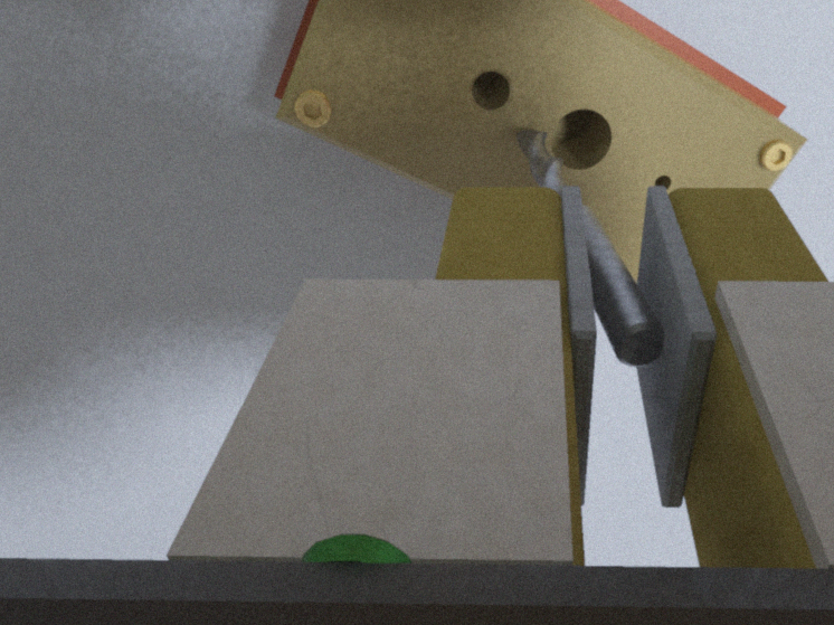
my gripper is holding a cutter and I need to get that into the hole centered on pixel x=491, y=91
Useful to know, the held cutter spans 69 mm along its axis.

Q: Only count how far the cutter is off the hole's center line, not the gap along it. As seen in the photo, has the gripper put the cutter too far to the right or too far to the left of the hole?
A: It has put it too far to the right.
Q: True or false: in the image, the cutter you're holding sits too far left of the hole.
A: False
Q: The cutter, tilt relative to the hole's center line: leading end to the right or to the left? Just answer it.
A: Left
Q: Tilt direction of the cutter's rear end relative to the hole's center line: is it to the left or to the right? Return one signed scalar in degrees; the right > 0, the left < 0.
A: 2.3
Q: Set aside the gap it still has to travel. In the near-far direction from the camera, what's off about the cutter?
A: It's too far from the camera.
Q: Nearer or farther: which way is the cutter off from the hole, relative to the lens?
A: Farther
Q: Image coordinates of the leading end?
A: [531, 136]
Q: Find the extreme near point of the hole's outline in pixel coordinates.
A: [484, 73]
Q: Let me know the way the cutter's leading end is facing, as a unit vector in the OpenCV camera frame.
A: [-0.15, -0.54, 0.83]
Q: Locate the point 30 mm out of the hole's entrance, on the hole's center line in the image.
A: [506, 146]
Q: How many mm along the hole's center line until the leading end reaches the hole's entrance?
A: 1.6 mm
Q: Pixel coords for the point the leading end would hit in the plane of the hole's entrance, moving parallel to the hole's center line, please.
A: [529, 133]
